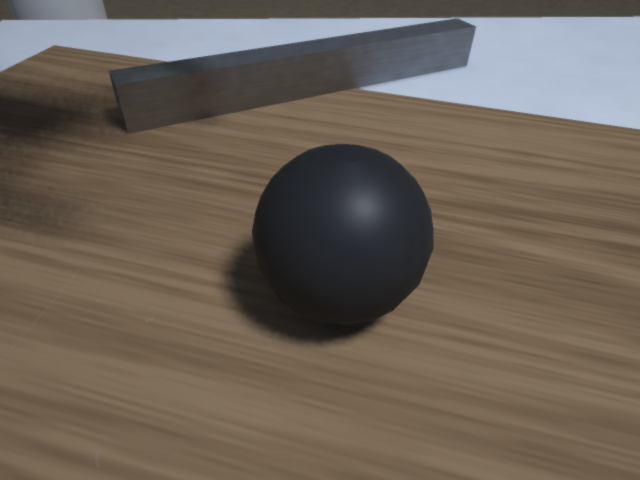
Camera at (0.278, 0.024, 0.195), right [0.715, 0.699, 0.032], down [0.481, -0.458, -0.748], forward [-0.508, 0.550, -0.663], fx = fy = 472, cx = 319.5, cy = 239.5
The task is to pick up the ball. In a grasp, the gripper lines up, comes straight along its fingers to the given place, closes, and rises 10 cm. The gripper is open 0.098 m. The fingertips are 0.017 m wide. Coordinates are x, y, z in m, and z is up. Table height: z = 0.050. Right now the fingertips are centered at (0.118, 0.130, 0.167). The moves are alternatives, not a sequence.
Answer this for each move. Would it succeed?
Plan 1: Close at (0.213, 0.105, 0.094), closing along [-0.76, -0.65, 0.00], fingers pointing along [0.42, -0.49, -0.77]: No.
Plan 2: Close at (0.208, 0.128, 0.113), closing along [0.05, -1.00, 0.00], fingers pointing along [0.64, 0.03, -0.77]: No.
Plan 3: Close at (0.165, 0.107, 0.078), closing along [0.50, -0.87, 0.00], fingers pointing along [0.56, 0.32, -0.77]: No.
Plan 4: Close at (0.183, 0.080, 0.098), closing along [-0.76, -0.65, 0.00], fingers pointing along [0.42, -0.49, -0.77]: No.
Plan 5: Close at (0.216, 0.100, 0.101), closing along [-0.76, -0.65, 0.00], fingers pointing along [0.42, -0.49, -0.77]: No.
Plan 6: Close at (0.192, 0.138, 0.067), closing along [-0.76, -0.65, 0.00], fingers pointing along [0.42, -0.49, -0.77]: Yes.
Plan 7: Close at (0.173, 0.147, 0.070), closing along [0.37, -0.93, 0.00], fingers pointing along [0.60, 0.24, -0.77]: No.
